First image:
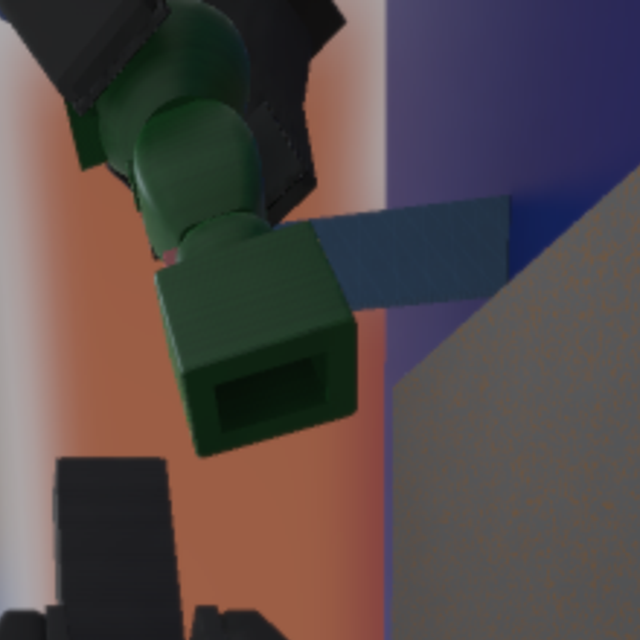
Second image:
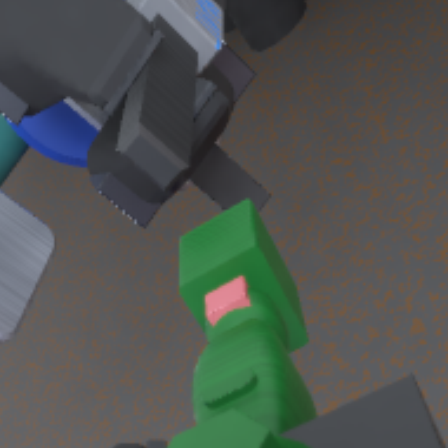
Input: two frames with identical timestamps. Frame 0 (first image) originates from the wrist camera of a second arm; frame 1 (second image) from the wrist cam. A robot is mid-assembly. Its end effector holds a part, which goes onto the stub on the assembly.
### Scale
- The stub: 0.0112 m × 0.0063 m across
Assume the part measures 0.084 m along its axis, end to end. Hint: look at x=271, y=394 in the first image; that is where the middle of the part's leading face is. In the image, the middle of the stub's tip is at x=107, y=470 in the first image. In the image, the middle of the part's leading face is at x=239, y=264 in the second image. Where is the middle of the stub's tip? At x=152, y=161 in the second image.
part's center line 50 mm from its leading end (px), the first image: x=190, y=163
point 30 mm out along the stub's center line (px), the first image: x=92, y=269
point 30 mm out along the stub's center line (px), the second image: x=138, y=261
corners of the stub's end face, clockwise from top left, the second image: x=139, y=134, x=180, y=170, x=165, y=187, x=123, y=152
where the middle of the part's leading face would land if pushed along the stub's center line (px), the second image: x=239, y=226
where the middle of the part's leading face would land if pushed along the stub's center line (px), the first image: x=286, y=479

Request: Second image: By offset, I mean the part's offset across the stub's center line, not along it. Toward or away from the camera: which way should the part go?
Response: Toward the camera

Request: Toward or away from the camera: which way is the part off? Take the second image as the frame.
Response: Away from the camera

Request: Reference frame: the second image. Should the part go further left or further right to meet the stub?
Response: left

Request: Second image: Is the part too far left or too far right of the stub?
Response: right

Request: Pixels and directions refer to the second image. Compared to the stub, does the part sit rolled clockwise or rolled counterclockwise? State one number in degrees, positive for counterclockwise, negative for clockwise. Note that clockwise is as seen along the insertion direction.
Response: -18

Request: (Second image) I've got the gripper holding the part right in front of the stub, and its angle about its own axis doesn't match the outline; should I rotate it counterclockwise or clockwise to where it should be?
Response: Rotate it 18° counterclockwise.

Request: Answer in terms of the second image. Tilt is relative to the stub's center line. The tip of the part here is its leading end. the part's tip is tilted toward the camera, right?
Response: no

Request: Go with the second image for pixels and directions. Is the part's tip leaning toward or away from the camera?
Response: It's leaning away from the camera.

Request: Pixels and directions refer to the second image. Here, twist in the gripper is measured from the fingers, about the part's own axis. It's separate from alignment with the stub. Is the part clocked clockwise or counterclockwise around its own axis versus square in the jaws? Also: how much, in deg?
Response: counterclockwise, 30 deg

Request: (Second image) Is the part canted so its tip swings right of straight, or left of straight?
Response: Left

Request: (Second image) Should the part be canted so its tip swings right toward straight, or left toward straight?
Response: Right
